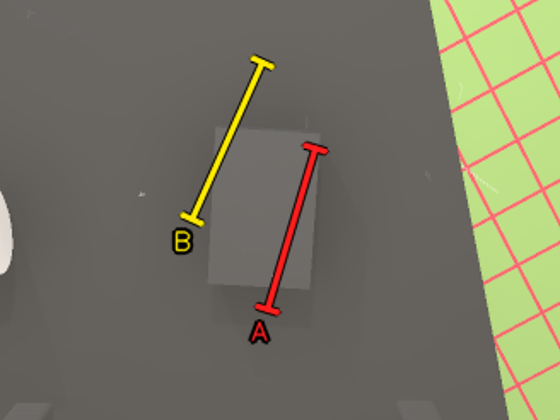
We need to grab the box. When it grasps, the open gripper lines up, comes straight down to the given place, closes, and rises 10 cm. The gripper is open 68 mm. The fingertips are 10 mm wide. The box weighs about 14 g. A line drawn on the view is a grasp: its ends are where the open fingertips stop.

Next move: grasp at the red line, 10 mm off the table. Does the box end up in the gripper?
No.
